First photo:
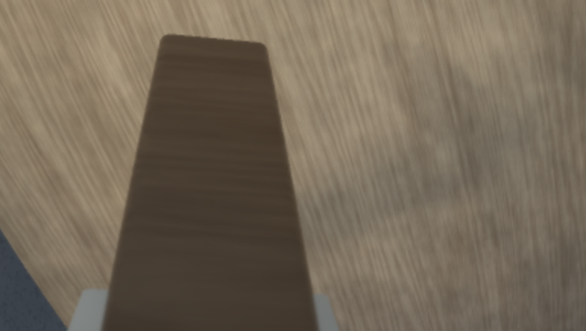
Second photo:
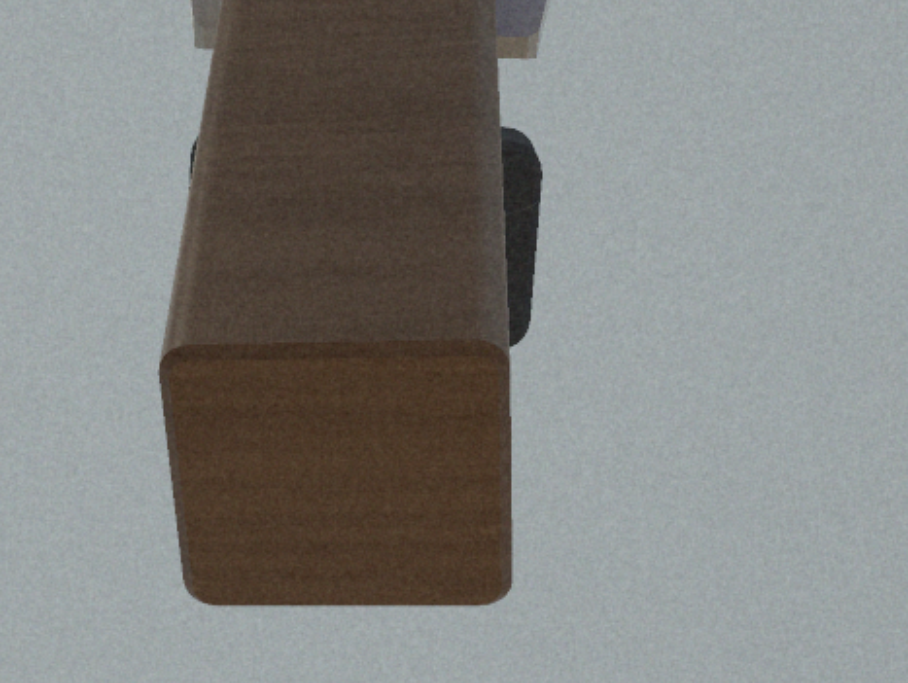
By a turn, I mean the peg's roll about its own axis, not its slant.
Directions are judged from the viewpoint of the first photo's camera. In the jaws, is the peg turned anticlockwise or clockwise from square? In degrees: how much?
clockwise, 4 deg
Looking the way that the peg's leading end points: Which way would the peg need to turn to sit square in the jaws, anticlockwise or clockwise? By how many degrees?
anticlockwise, 4 deg
